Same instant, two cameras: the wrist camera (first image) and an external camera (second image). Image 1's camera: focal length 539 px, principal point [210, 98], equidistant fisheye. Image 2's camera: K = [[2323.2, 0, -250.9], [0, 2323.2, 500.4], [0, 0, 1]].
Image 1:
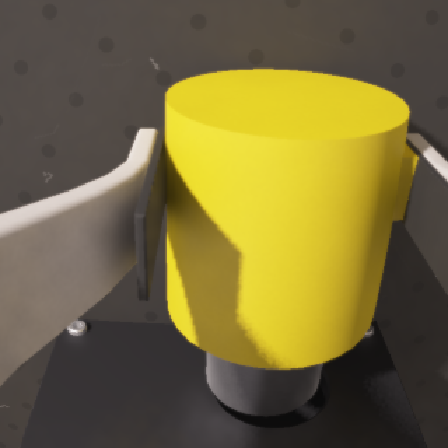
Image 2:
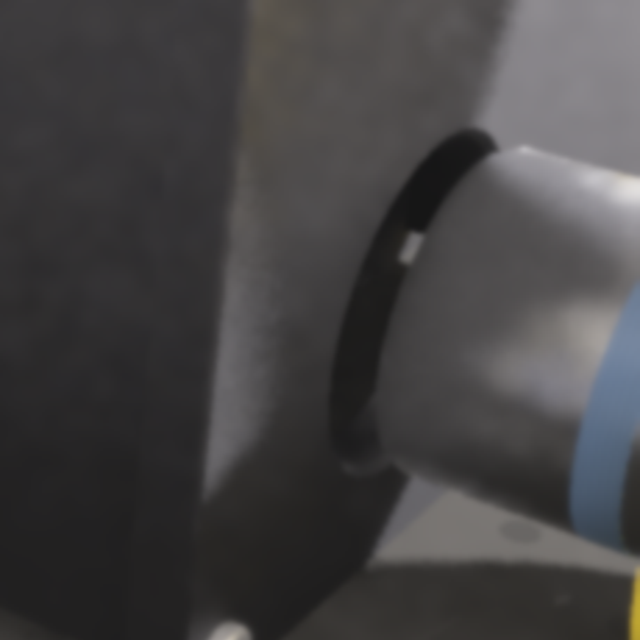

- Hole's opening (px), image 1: [272, 384]
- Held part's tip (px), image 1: [262, 376]
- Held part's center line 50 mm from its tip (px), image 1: [279, 209]
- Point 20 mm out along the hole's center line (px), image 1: [279, 327]
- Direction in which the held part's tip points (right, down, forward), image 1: [-0.02, 0.96, 0.28]
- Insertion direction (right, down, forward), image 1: [-0.02, 0.96, 0.28]
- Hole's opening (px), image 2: [420, 305]
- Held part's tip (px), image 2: [456, 310]
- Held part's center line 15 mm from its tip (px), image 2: [626, 364]
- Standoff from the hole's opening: 2 mm
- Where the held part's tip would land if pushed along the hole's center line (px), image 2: [432, 302]
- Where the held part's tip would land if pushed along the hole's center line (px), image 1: [261, 382]
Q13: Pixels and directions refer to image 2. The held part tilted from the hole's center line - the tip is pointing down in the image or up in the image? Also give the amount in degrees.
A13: 0 degrees
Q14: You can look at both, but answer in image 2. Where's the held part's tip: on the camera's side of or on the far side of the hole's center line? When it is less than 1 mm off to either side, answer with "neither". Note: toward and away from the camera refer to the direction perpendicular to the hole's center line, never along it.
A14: Far side
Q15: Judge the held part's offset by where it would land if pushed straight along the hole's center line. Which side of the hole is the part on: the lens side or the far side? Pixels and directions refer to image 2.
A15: the far side
